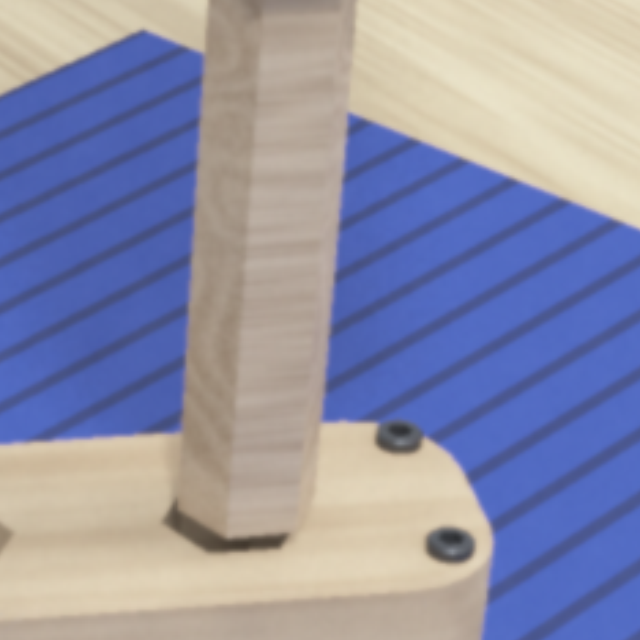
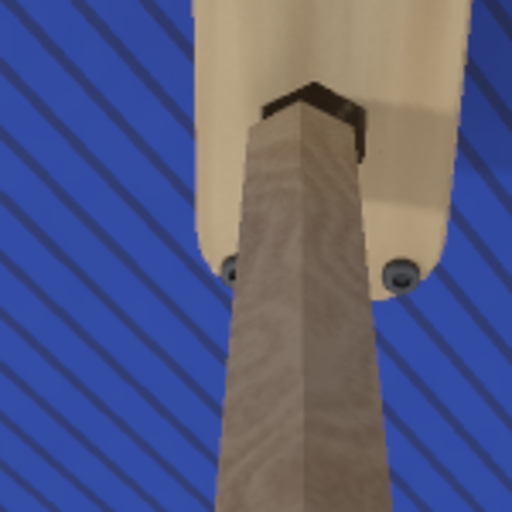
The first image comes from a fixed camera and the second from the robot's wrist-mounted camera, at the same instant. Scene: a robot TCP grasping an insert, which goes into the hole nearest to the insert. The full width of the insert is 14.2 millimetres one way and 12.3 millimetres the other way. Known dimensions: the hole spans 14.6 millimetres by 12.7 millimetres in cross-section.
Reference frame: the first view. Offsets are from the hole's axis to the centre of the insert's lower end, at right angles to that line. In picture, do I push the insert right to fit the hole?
No
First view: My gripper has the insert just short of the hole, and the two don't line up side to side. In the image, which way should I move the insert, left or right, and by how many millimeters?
Left, 1.3 mm
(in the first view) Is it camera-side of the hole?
Yes.
